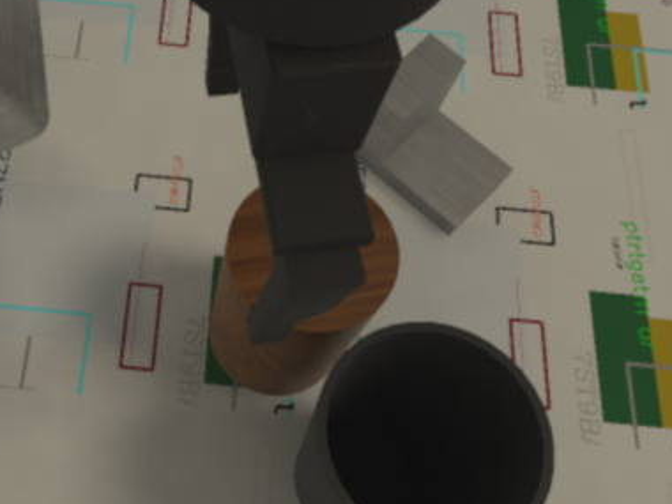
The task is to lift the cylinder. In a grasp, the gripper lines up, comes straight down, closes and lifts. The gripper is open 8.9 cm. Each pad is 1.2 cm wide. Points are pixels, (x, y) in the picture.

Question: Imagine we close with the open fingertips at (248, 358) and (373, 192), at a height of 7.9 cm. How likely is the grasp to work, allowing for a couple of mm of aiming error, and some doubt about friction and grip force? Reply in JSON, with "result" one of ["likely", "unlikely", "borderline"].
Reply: {"result": "likely"}
